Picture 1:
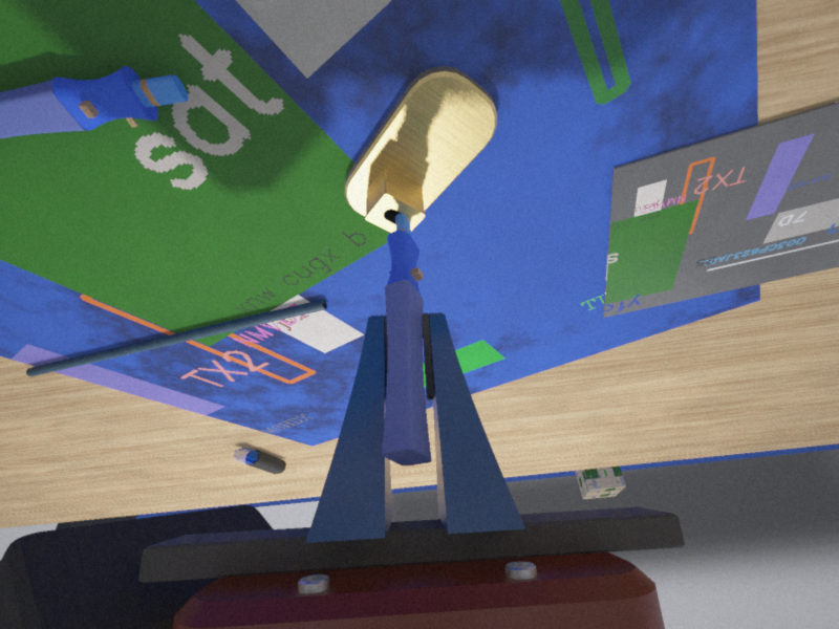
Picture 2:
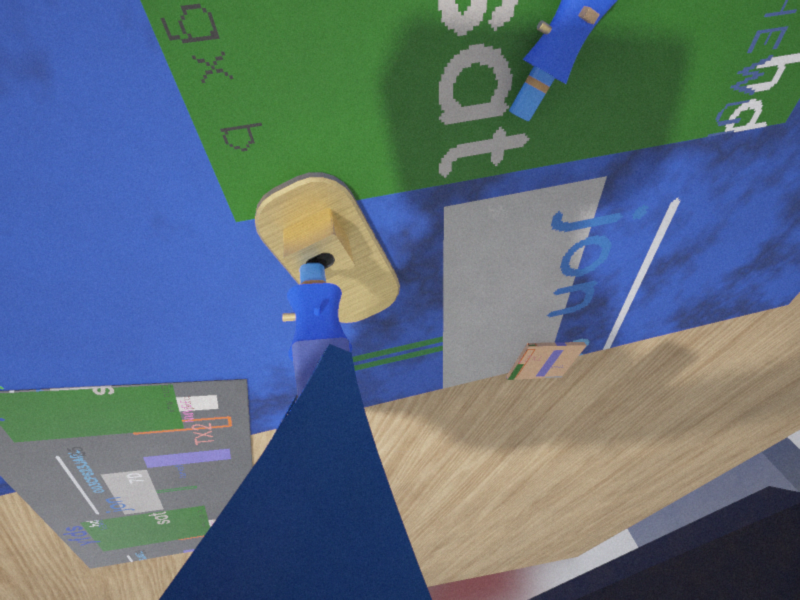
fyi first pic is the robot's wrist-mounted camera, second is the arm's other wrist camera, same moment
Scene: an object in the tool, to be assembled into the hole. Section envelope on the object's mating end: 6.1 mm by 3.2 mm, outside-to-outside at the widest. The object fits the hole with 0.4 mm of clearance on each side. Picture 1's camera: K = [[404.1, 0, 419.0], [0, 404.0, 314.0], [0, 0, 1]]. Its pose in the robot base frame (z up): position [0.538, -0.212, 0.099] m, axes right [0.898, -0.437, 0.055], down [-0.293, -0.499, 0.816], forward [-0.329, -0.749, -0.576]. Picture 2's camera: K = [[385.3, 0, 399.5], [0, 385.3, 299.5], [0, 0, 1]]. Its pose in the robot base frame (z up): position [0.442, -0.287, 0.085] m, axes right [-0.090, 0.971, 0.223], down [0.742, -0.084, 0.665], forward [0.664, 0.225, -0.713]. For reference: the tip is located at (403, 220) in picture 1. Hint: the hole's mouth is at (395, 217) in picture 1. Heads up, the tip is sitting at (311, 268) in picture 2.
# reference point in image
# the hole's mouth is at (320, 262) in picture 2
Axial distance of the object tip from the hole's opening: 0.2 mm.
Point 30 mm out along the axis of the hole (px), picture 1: (397, 297)
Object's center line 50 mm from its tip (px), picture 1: (405, 370)
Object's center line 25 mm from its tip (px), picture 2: (319, 340)
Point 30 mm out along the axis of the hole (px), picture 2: (331, 354)
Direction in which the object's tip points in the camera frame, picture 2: [-0.23, -0.65, 0.72]
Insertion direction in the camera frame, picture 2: [-0.22, -0.67, 0.71]
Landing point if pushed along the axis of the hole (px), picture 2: (311, 268)
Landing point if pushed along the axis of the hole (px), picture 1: (403, 220)

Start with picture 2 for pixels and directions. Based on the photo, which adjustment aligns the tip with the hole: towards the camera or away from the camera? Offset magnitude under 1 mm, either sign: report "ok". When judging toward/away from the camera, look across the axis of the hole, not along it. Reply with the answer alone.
Towards

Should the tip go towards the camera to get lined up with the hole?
Yes

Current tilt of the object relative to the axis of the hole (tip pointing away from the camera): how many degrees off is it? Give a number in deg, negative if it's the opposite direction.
1

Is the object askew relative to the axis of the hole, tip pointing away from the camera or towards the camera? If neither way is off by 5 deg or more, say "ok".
ok

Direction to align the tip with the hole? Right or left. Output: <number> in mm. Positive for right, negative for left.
2.2

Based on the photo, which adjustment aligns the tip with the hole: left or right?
Right

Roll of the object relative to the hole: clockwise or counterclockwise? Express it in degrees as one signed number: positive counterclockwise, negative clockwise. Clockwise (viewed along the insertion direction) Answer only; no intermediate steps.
-29

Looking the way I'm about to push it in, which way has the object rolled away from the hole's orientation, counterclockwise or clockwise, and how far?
Clockwise, 29°.

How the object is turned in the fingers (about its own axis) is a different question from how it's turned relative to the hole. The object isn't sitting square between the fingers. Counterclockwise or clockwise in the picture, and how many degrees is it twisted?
Counterclockwise, 24°

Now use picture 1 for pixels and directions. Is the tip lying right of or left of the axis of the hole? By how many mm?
Right, 2.3 mm
